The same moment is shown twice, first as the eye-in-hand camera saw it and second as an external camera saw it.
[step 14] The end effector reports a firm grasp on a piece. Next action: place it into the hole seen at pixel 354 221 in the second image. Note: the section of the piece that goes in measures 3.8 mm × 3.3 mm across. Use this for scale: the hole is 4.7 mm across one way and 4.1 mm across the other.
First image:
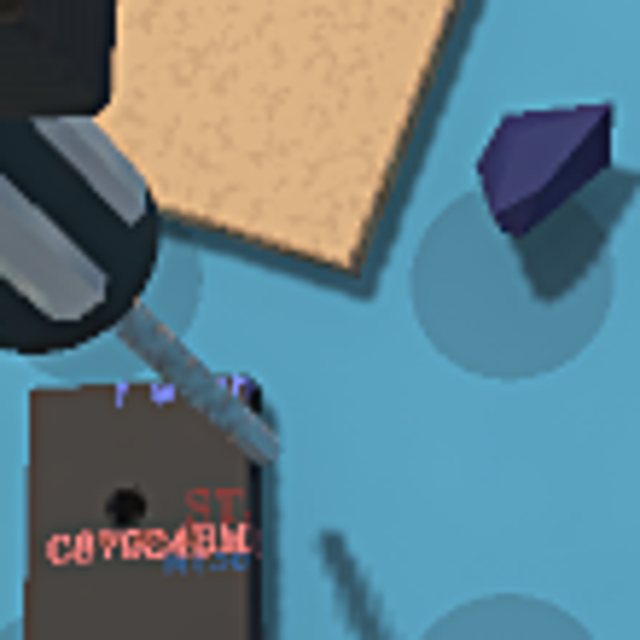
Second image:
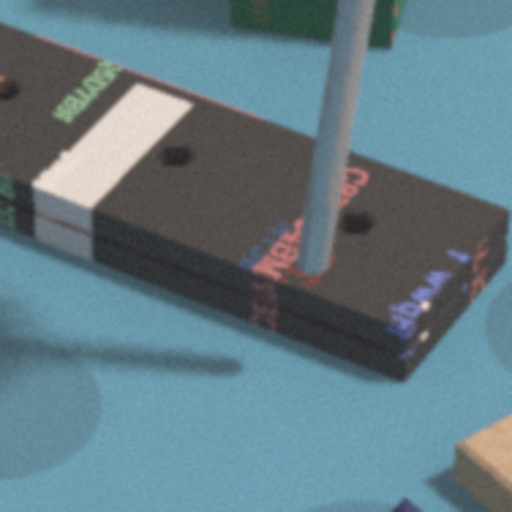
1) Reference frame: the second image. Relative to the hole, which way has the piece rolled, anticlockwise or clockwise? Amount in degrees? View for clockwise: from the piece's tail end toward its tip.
Hard to tell from this view: somewhere between 13° clockwise and 19° anticlockwise. I'd look again from closer, or from another side.
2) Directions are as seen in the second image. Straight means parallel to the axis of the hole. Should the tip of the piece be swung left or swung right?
It should be swung right.
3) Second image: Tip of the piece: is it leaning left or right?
Left.
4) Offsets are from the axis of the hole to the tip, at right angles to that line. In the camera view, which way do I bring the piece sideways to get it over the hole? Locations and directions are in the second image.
To the right
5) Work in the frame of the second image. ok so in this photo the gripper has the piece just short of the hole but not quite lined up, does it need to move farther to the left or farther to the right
farther to the right
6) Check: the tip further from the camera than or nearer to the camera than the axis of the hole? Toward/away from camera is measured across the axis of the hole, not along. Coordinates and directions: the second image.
nearer
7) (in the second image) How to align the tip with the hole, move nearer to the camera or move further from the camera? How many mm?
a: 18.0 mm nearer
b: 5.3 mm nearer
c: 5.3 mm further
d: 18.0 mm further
d
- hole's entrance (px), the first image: [126, 508]
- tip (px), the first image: [267, 450]
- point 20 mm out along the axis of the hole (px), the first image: [77, 479]
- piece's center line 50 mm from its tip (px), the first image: [121, 313]
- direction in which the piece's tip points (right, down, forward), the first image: [0.10, 0.37, 0.92]
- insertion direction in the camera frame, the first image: [0.03, 0.29, 0.96]
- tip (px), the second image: [312, 266]
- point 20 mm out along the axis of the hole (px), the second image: [360, 86]
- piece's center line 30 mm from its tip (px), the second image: [348, 51]
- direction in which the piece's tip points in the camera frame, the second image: [-0.10, 0.70, 0.71]
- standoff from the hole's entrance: 7.9 mm
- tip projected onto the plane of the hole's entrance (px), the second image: [310, 318]
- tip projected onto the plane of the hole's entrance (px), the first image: [281, 462]
